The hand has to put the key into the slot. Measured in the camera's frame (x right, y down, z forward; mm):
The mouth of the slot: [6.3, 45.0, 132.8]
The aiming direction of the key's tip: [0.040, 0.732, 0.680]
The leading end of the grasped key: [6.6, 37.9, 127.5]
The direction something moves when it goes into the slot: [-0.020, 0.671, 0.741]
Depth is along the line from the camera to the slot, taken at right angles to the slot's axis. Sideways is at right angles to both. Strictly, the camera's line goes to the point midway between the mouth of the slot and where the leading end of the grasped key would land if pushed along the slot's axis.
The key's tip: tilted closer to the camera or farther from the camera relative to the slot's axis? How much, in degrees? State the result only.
4 degrees closer

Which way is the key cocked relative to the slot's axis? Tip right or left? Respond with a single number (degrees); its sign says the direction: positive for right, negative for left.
4

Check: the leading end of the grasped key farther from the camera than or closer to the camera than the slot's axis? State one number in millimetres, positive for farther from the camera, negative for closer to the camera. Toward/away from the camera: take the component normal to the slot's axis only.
1.7
